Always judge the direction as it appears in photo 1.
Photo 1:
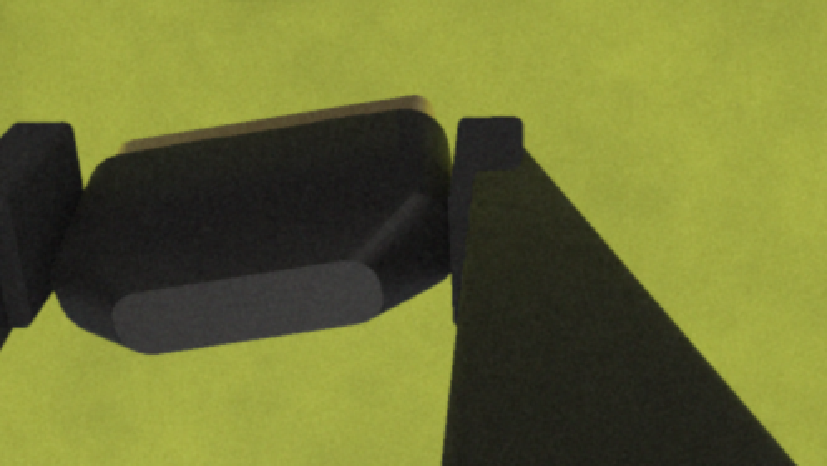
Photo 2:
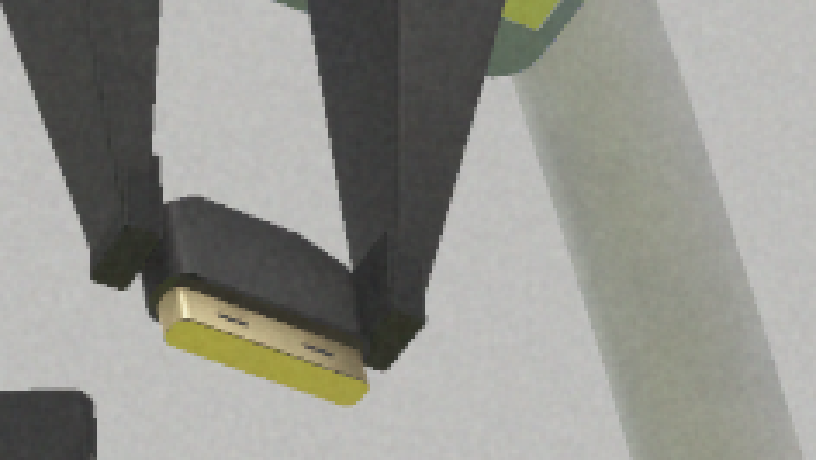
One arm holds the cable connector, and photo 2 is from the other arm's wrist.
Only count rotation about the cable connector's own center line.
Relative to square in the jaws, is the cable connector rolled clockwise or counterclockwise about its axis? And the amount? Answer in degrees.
Counterclockwise, 7°

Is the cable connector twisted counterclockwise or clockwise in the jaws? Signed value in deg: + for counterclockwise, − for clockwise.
7
